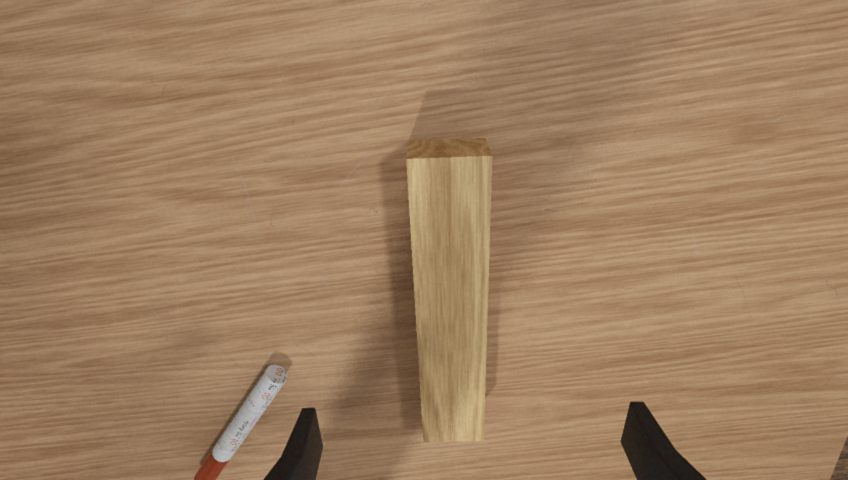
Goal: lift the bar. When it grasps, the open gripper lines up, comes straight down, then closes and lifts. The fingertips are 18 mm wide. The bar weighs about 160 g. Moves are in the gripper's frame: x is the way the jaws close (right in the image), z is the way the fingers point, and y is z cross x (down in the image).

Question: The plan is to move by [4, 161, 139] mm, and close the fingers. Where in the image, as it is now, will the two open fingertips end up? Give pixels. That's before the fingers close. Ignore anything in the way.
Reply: [392, 422] and [522, 420]

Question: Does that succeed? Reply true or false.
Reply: true

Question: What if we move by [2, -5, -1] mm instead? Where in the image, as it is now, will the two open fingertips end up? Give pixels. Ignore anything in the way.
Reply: [324, 420] and [636, 414]

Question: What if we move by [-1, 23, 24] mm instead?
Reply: [337, 417] and [587, 412]
